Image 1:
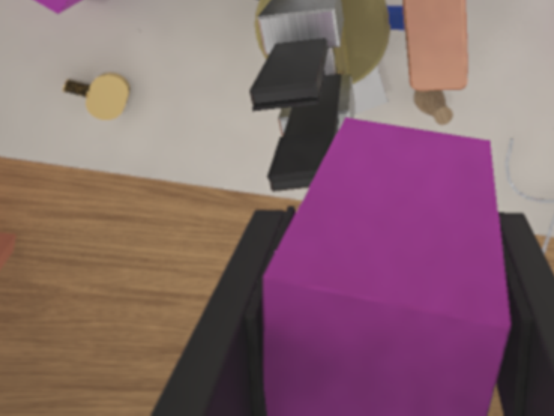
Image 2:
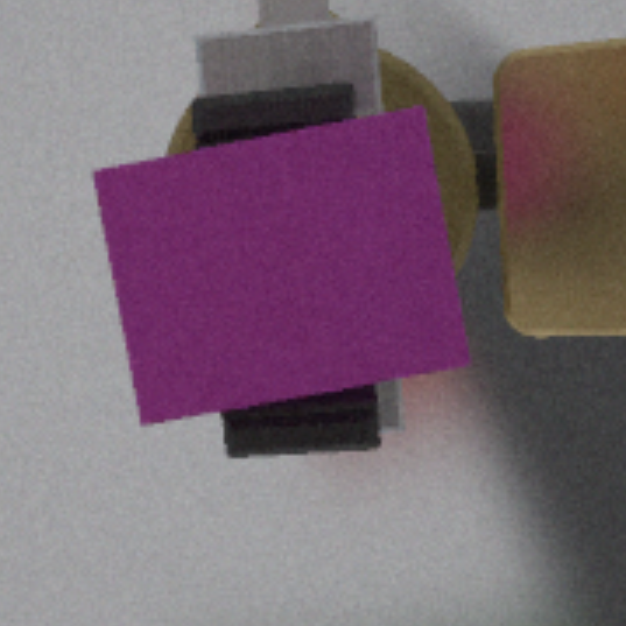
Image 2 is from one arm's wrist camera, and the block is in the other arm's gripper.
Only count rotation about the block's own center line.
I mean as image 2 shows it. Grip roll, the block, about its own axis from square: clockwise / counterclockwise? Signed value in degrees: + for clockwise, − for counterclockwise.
-5
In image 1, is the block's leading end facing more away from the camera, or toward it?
away
